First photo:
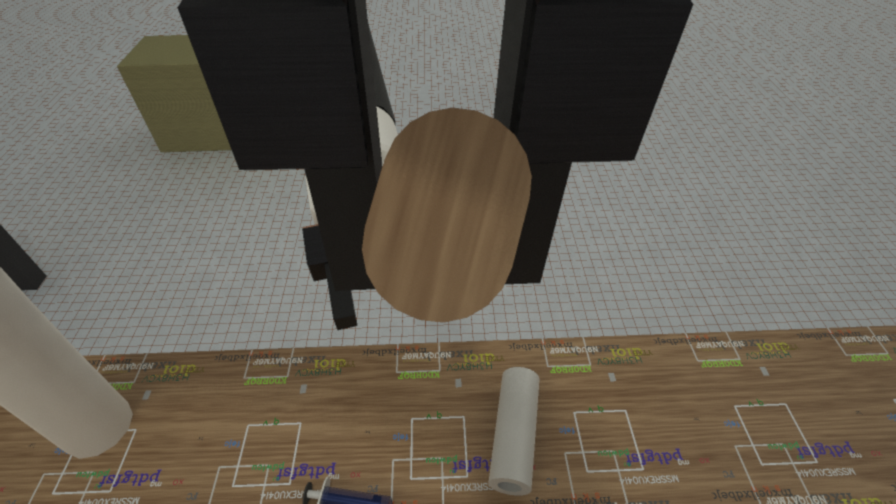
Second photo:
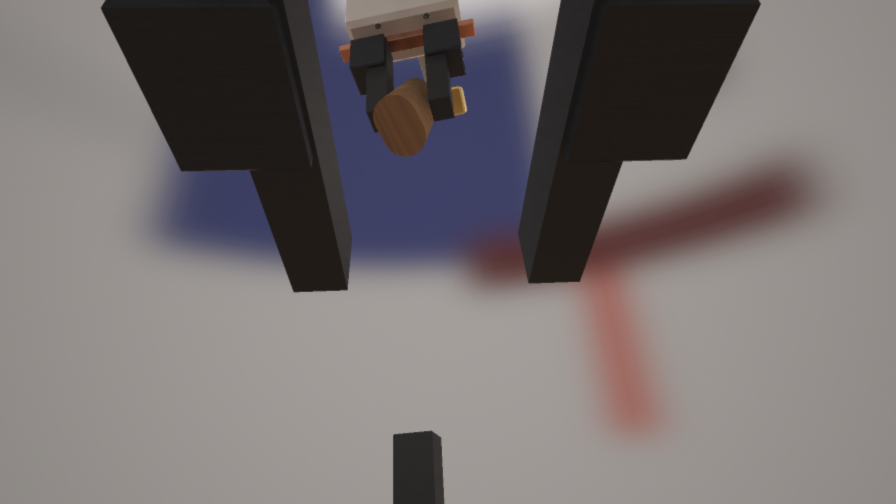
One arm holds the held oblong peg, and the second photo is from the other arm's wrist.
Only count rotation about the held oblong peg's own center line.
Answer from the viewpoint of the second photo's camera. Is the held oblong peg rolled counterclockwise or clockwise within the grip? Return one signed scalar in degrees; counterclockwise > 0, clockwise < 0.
17

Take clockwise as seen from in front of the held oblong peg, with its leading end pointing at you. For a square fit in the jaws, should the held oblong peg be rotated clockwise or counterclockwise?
Clockwise

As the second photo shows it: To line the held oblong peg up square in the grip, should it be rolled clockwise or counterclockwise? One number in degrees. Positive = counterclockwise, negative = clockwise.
-17

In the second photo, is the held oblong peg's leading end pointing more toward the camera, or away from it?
Toward

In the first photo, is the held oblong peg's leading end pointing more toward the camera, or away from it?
Away

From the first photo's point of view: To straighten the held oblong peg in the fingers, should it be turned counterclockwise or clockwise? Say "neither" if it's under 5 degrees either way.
Counterclockwise
